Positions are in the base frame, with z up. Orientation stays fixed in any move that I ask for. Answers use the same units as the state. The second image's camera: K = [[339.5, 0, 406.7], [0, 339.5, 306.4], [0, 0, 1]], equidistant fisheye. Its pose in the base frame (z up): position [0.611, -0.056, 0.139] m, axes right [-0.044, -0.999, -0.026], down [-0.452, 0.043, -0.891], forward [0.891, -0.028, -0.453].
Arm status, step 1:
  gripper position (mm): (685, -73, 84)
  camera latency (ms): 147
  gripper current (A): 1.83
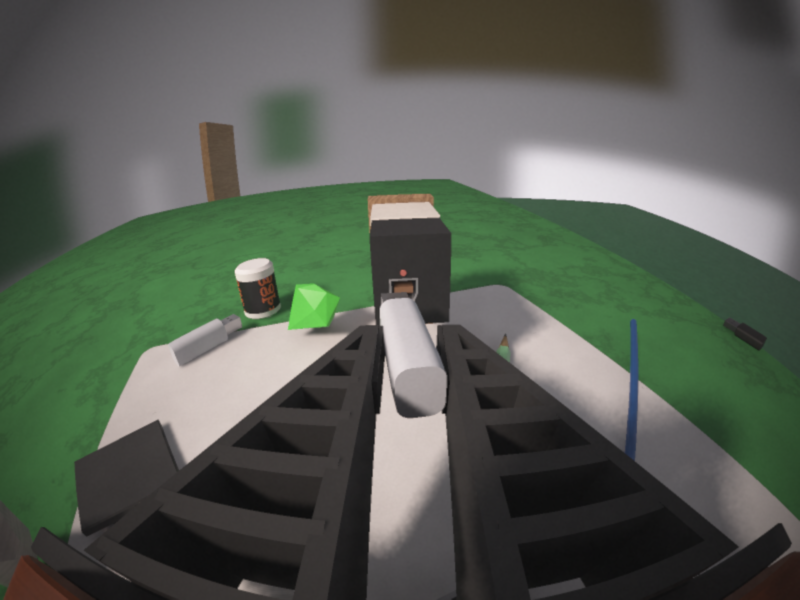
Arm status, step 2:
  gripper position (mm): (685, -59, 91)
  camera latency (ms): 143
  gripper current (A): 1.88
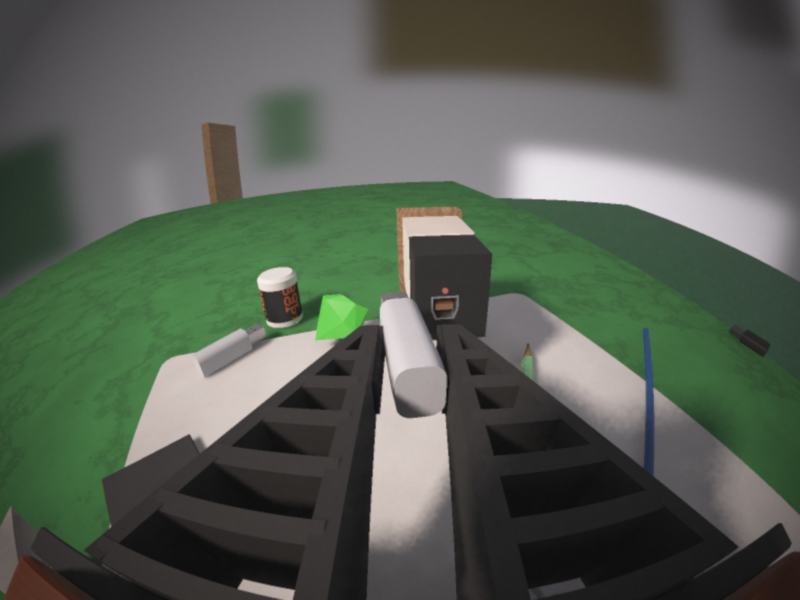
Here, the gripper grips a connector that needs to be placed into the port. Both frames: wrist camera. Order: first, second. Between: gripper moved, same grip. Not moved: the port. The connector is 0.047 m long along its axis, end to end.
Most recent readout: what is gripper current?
1.88 A
